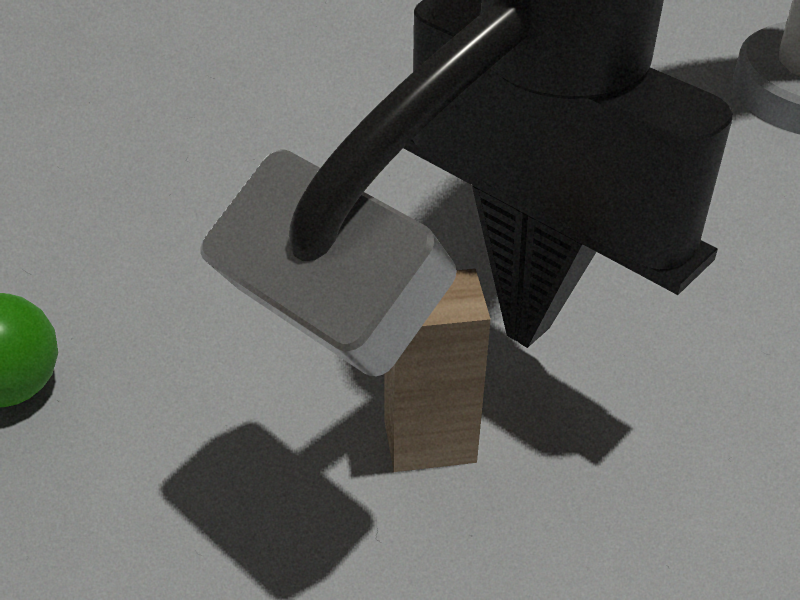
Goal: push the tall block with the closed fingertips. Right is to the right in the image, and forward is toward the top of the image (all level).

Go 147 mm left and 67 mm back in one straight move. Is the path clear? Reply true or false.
false
